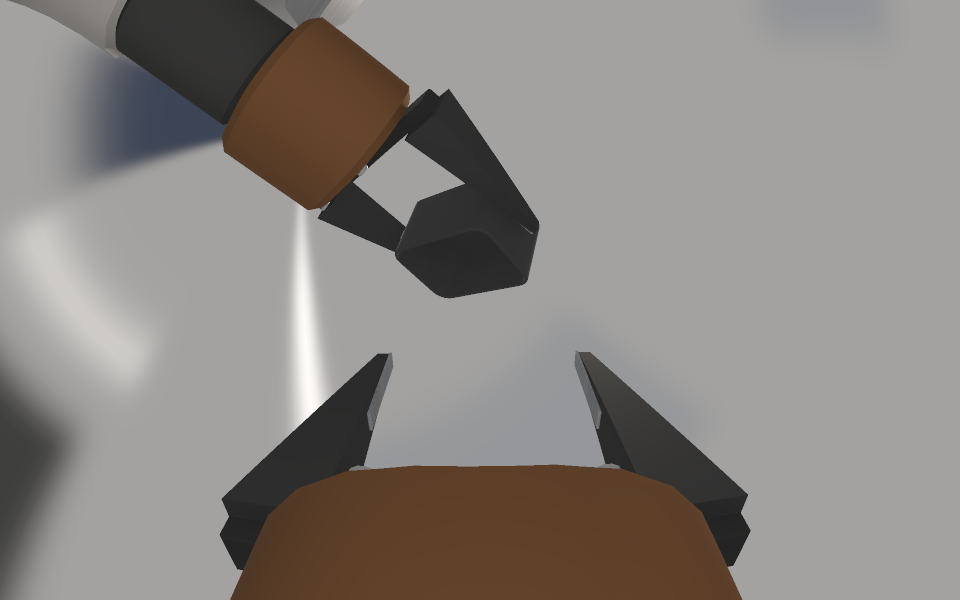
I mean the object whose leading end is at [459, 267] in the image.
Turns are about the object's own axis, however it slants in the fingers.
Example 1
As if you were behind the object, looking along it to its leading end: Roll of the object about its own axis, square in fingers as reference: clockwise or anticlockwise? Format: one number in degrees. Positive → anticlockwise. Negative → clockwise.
11
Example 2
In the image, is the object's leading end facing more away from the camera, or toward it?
Toward
